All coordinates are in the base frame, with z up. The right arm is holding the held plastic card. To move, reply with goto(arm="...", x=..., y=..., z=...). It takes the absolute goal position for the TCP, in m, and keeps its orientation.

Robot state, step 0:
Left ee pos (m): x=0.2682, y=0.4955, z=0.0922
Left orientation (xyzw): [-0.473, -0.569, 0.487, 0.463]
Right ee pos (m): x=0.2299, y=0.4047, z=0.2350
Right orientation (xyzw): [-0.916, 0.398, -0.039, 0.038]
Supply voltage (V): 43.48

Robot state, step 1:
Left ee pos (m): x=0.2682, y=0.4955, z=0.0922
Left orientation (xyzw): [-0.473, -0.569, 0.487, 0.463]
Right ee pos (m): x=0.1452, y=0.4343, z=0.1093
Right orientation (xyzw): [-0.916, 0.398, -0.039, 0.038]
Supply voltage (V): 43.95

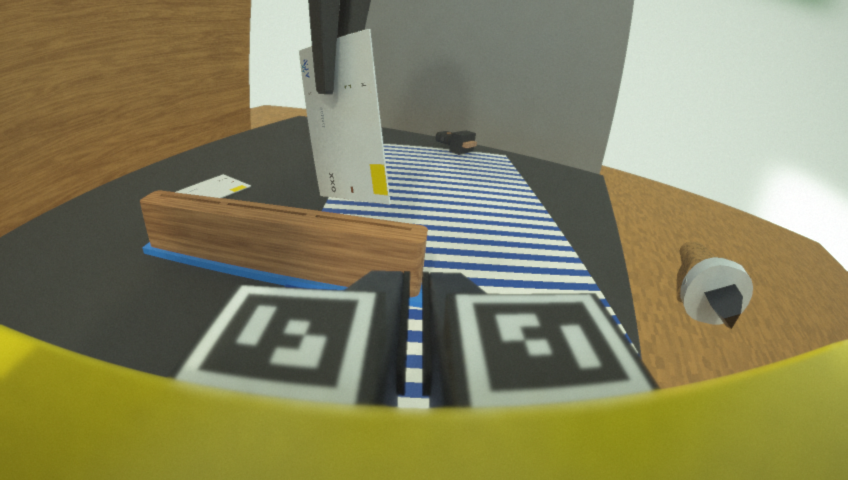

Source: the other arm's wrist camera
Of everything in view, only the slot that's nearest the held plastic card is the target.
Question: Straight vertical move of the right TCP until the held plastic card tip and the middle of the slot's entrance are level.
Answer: goto(arm="right", x=0.1452, y=0.4343, z=0.0953)
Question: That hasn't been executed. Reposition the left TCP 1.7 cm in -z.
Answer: goto(arm="left", x=0.2682, y=0.4955, z=0.0752)
